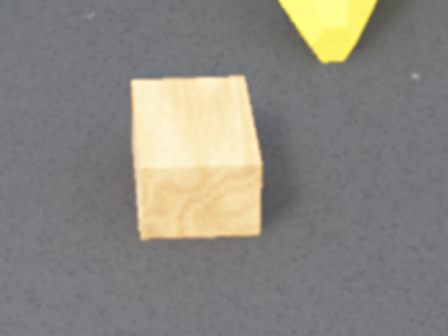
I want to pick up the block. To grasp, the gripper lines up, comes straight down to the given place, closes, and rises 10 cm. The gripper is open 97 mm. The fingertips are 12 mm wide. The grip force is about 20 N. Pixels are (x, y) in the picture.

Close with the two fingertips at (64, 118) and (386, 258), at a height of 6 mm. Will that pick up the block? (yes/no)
yes
